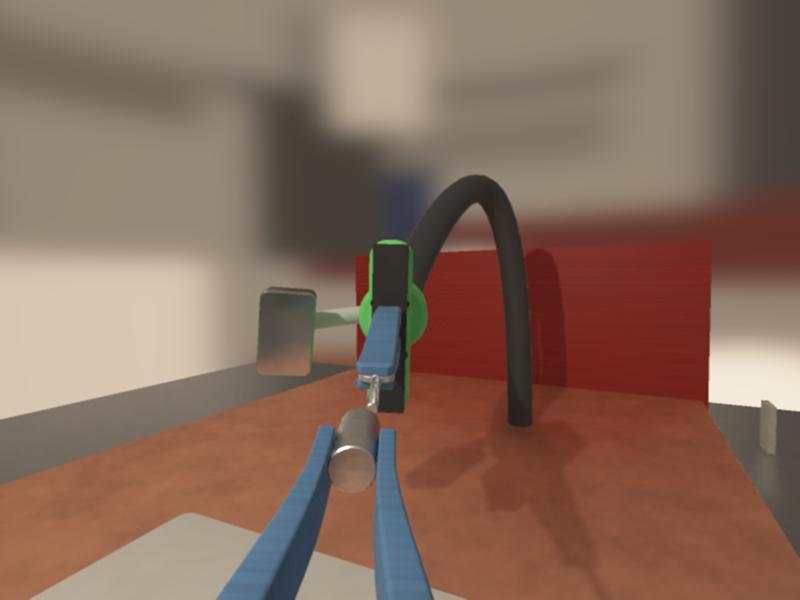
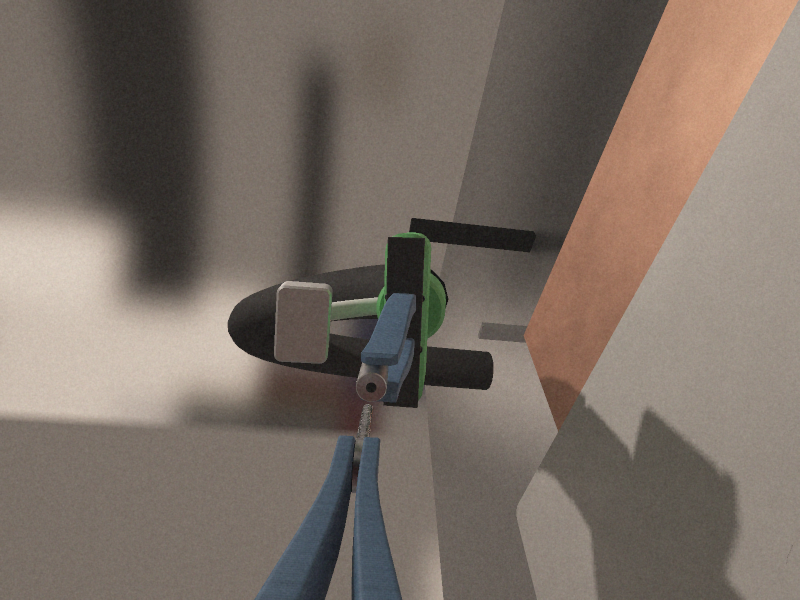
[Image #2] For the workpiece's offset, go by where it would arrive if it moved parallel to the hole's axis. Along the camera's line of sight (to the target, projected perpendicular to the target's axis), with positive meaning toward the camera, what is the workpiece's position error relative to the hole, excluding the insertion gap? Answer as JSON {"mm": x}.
{"mm": -2.7}
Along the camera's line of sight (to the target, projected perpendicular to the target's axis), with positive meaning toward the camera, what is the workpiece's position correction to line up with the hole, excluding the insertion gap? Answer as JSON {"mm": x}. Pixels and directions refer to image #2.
{"mm": 2.7}
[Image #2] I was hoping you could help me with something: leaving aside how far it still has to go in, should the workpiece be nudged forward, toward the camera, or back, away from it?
forward
